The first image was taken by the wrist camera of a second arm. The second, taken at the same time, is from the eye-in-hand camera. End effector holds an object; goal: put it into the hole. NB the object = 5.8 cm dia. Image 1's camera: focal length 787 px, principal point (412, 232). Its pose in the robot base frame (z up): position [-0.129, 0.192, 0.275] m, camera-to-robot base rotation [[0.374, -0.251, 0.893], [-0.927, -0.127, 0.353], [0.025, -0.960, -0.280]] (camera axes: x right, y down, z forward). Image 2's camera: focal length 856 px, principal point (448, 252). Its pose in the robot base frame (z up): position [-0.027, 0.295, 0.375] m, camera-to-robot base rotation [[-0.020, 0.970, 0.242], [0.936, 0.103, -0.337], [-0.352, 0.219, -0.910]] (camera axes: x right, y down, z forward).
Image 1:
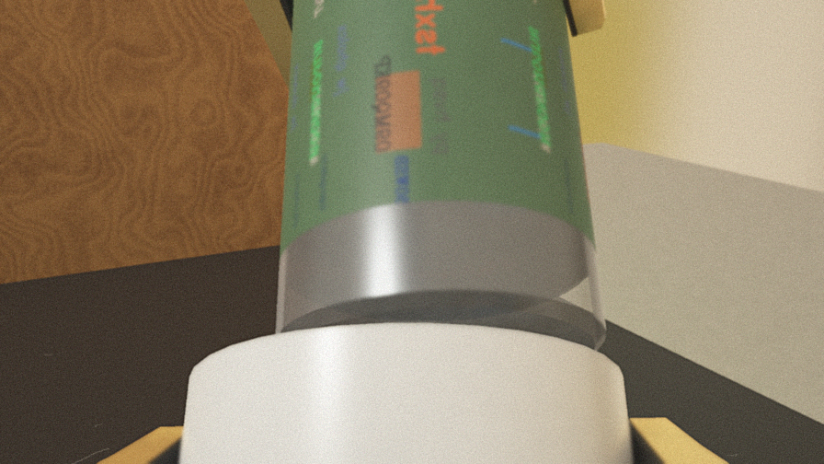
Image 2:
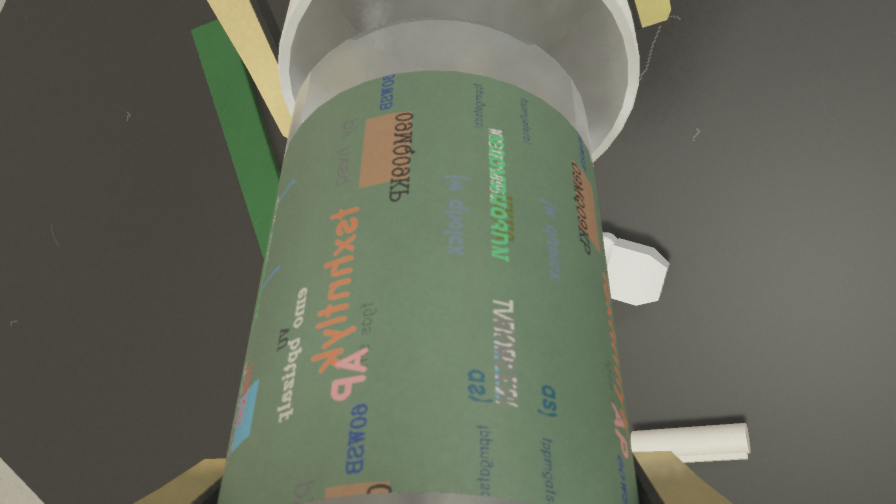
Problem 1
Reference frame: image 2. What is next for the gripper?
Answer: Shift the object 3.2 mm right and 6.3 mm to the near side. Then slide it straight in.
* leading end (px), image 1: (440, 358)
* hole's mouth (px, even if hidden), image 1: (406, 387)
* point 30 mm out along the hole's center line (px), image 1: (406, 226)
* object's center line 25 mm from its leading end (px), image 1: (435, 230)
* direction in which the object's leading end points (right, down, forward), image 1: [0.02, 0.91, -0.42]
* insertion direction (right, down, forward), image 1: [0.00, 0.91, -0.42]
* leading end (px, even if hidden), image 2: (439, 134)
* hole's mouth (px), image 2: (457, 89)
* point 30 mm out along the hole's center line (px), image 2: (454, 201)
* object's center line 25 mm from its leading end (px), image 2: (437, 228)
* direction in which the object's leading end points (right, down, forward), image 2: [0.01, -0.77, 0.64]
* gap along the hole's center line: 6.2 mm
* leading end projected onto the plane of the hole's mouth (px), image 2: (440, 113)
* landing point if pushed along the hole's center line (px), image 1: (440, 392)
